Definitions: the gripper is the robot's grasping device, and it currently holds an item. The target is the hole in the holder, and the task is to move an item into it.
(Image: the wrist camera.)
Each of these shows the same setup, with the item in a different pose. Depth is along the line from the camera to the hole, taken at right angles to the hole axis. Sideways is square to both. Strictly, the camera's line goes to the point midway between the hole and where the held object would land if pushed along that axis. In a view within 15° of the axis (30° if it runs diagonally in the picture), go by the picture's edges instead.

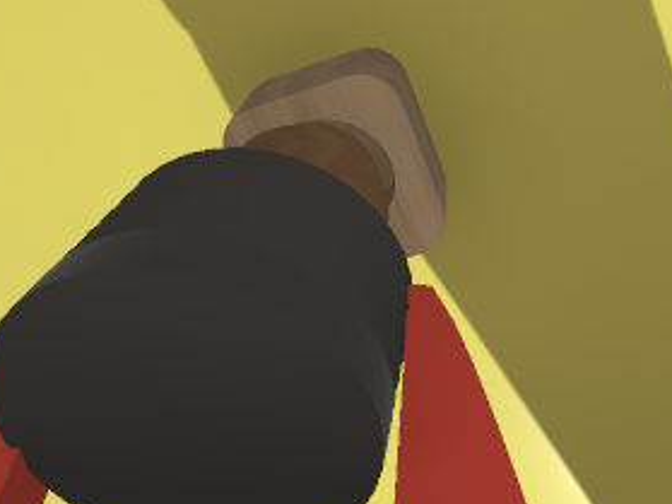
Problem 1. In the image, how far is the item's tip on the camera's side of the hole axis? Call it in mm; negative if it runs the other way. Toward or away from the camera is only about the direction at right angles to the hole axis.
0.2

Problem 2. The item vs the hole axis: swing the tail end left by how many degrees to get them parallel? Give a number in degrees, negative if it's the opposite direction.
-4
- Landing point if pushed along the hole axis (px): (321, 175)
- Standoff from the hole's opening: 1.6 mm

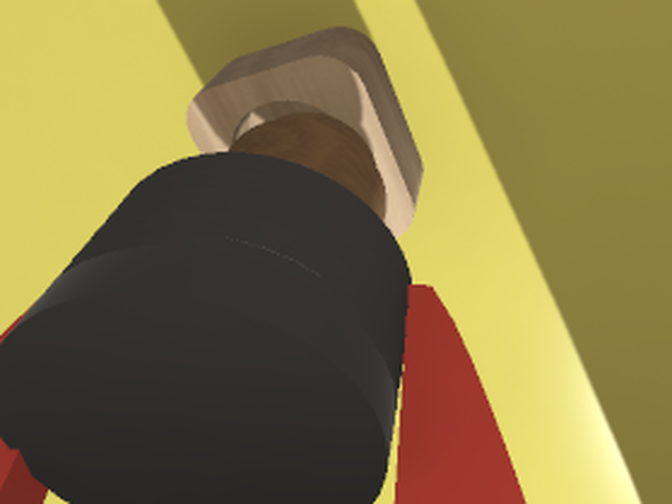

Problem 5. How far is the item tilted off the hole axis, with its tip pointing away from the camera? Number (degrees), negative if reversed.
0

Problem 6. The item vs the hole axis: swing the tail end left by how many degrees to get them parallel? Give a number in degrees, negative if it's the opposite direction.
2
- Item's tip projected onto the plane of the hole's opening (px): (317, 165)
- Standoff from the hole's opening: 1.2 mm

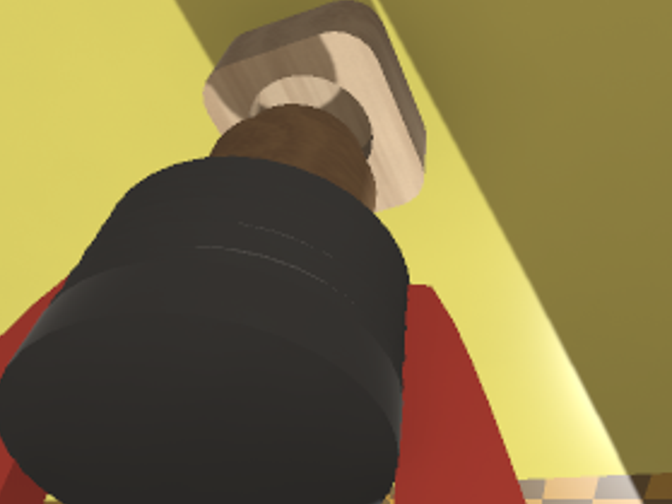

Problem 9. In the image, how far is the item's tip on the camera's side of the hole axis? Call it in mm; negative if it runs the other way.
0.0

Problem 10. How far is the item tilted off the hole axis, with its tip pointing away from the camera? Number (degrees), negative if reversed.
0

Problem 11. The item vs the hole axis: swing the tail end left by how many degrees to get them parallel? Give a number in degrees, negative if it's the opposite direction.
0
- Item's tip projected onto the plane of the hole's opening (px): (310, 134)
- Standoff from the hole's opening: 12.7 mm

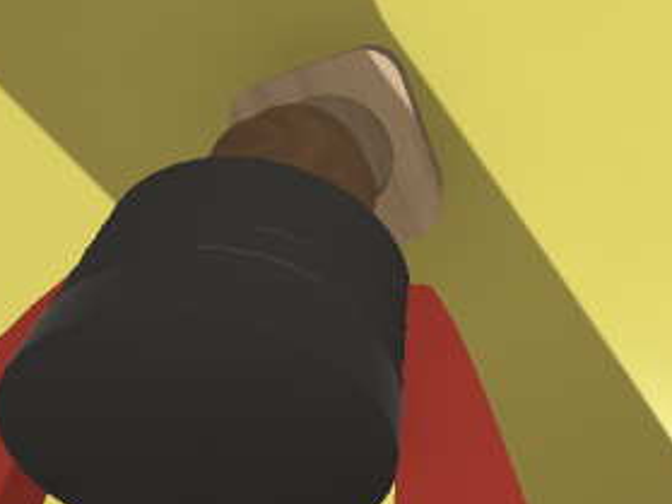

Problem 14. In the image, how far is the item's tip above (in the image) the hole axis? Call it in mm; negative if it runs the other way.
1.8

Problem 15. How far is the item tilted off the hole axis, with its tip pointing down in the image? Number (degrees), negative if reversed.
-19
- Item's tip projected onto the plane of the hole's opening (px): (310, 150)

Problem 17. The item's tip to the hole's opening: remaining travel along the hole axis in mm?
Unclear when looking along the axis: about 0 to 18 mm. A look from the side would help.

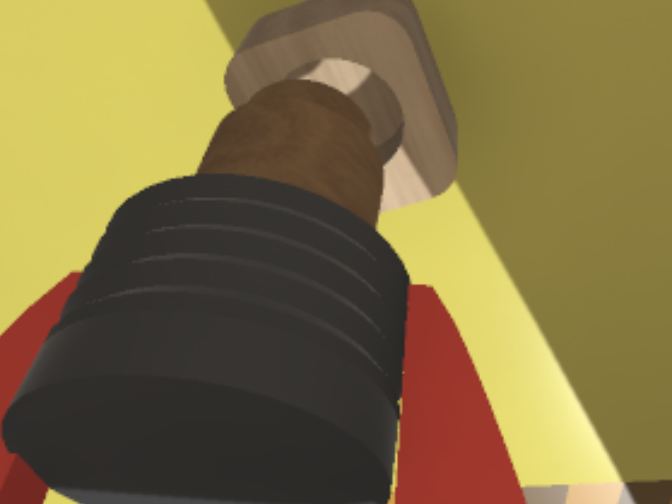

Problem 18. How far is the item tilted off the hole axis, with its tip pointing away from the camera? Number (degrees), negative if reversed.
-10
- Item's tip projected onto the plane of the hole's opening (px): (314, 121)
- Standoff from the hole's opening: 5.4 mm

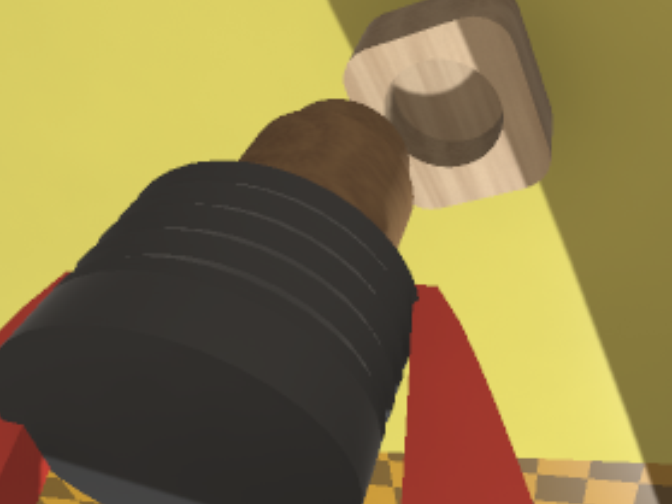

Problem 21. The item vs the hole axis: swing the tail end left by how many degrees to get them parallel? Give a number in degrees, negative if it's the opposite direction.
-4
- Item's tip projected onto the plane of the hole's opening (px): (369, 108)
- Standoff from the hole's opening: 22.2 mm

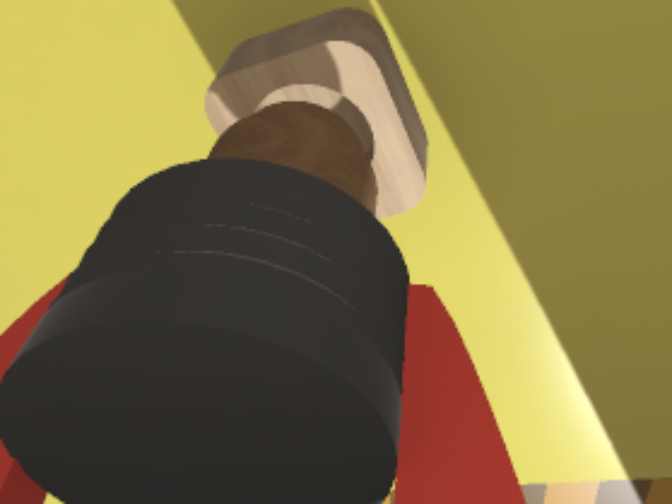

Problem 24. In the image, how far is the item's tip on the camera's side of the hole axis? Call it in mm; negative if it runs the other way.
2.3

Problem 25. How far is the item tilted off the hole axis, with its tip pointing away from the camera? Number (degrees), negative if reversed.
-1

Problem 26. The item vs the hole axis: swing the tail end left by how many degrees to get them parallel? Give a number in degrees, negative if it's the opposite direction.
0
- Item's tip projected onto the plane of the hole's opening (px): (311, 133)
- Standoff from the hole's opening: 11.2 mm

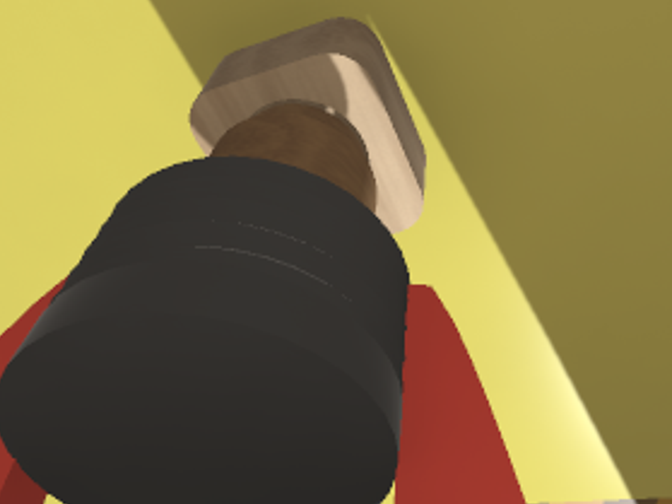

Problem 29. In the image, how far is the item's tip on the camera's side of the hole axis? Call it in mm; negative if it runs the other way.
0.2

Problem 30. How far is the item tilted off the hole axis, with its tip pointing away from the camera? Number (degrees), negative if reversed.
0

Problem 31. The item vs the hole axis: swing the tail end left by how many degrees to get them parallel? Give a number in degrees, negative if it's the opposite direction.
0
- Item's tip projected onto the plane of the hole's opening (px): (303, 158)
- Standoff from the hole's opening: 0.2 mm
